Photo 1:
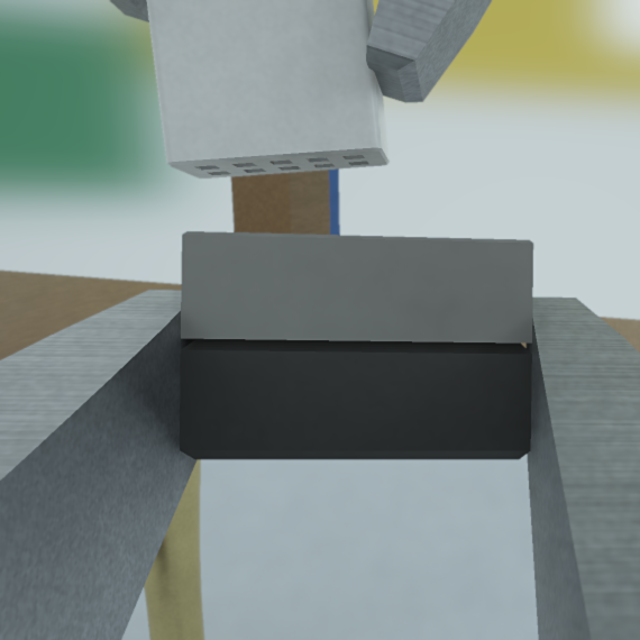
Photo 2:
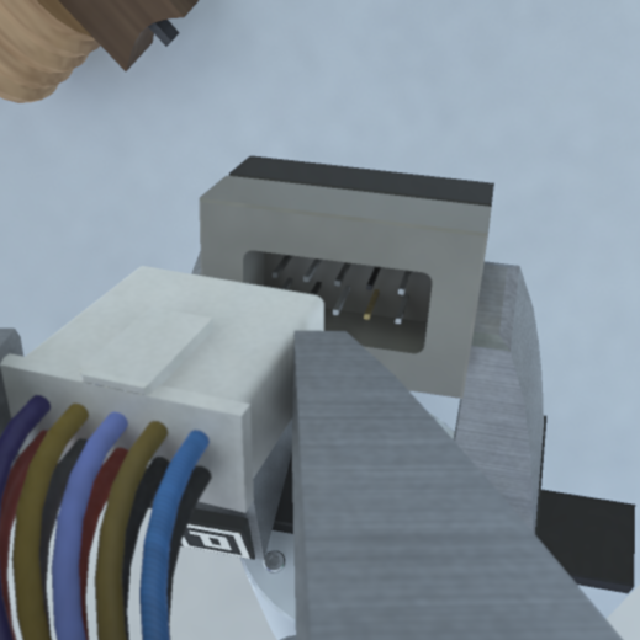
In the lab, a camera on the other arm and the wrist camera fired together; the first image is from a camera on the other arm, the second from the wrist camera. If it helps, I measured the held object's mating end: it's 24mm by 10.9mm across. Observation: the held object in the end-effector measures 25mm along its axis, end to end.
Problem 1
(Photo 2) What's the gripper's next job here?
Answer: Tilt the held object's back end 6.4 deg right and 2.8 deg up in the image, pivoting on its leading end. Move the held object 10.9 mm right and 1.0 mm down in the image. Then push it straight in.

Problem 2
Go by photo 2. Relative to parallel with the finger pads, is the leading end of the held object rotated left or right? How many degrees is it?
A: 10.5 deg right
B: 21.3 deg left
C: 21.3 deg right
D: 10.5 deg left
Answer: C

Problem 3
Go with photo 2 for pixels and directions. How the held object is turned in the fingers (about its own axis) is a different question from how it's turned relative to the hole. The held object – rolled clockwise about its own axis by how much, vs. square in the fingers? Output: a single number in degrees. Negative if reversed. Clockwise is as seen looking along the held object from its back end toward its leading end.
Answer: -1.0
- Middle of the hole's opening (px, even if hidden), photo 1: [376, 247]
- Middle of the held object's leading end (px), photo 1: [285, 165]
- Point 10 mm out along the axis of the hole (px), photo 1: [377, 164]
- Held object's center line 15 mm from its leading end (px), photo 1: [271, 38]
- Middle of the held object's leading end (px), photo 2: [230, 319]
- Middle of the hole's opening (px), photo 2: [334, 302]
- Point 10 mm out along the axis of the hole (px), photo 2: [317, 335]
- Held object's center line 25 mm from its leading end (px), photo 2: [123, 435]
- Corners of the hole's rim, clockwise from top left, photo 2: [243, 248], [433, 273], [423, 355], [243, 329]
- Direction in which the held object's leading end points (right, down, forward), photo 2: [0.30, -0.50, 0.81]
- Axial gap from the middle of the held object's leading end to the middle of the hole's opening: 9.6 mm
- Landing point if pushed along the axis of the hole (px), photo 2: [253, 289]
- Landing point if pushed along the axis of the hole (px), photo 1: [284, 245]

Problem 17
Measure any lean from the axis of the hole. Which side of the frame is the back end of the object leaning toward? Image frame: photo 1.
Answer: Left

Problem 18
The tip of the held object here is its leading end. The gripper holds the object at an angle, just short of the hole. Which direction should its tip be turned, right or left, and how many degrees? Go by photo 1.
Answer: Left, 6.7 degrees
